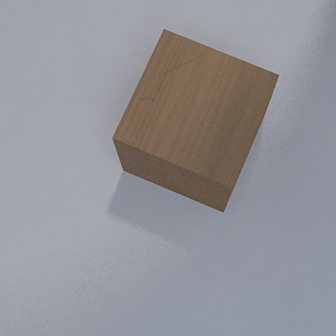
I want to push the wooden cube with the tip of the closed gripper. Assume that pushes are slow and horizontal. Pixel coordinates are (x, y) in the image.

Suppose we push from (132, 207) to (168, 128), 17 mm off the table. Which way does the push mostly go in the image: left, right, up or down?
up

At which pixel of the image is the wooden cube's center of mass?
(195, 126)

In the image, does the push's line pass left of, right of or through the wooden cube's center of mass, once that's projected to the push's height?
Left of it

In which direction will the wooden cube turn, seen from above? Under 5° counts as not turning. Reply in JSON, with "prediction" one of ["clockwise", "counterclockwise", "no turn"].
{"prediction": "clockwise"}
